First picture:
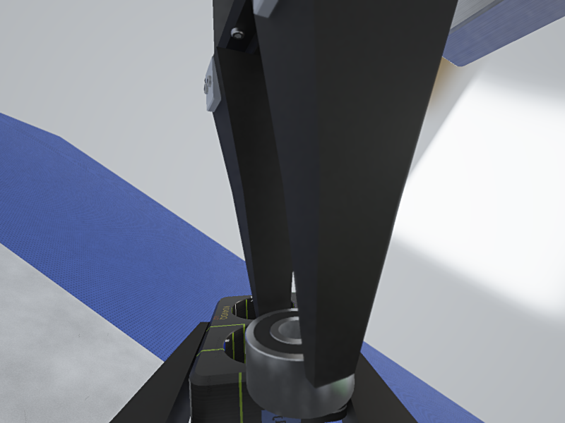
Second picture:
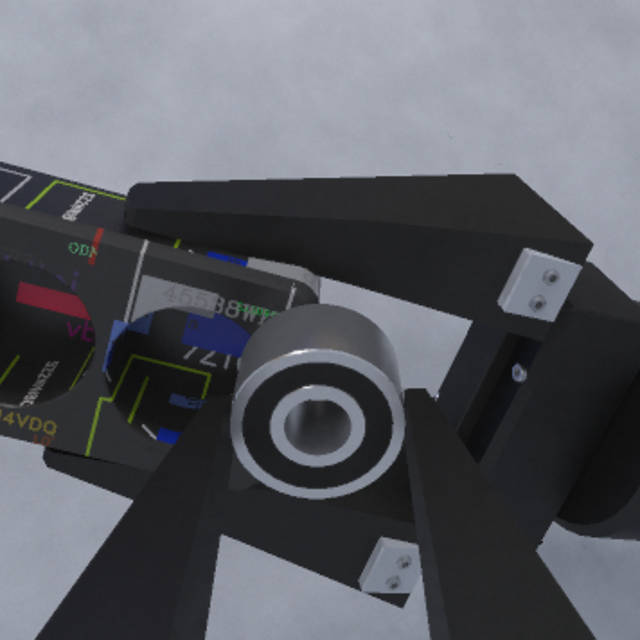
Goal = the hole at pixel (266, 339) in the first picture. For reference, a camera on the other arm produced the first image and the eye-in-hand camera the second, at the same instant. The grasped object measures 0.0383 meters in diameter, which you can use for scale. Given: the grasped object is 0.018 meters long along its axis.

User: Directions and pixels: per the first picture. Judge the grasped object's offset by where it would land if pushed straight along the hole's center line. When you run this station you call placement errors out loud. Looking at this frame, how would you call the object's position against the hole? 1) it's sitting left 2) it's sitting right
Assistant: 2

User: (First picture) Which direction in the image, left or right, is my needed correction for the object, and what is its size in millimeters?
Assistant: Left, 13.2 mm

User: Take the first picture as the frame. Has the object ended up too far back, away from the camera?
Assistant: No
